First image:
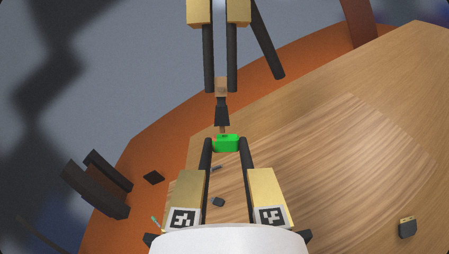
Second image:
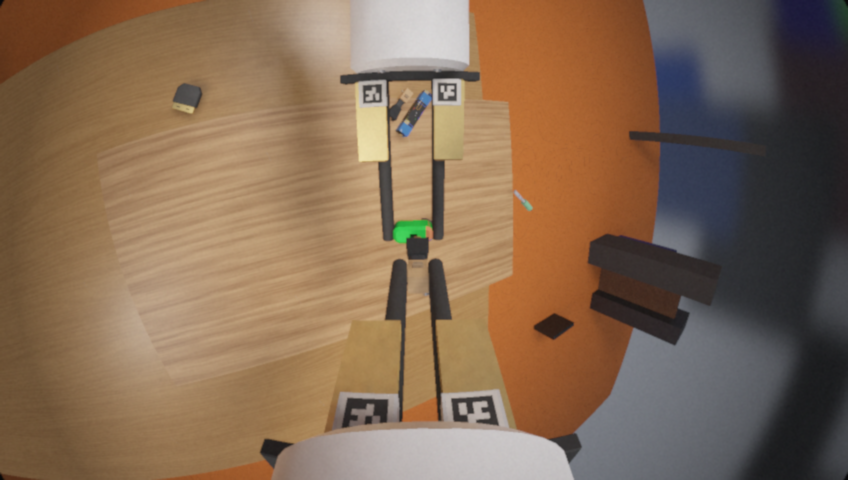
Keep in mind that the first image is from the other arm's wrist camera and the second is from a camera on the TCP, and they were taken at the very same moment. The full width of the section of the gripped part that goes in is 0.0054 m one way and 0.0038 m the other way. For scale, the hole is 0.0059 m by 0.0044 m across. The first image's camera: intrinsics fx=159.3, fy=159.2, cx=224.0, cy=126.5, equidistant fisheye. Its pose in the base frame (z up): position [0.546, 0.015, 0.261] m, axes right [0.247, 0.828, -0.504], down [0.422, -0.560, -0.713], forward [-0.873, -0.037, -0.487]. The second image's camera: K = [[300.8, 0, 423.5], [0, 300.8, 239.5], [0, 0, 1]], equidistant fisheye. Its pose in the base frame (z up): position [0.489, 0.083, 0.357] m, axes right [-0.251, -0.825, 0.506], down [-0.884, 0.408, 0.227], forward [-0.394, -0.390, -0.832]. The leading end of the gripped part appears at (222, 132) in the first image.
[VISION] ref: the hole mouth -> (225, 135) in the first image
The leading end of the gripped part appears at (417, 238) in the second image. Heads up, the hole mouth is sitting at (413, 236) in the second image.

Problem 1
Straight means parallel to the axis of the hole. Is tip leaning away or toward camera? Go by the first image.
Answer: toward

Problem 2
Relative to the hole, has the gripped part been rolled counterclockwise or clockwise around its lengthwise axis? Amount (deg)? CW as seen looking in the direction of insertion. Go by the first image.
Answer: Hard to tell from this view: somewhere between 11° clockwise and 23° counterclockwise. A closer look or another angle would help.

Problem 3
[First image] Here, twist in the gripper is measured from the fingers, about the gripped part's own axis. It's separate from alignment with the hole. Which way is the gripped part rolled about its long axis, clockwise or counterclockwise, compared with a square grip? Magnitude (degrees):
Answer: Hard to tell from this view: probably between 19° clockwise and 15° counterclockwise. A closer look or another angle would help.
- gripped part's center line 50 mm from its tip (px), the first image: (220, 82)
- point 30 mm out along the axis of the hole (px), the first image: (224, 107)
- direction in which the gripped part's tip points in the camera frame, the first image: [0.02, 0.92, 0.38]
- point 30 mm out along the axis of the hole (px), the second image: (413, 255)
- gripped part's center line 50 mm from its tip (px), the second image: (418, 279)
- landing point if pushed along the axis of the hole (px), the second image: (417, 236)
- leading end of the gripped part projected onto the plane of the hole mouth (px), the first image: (222, 135)
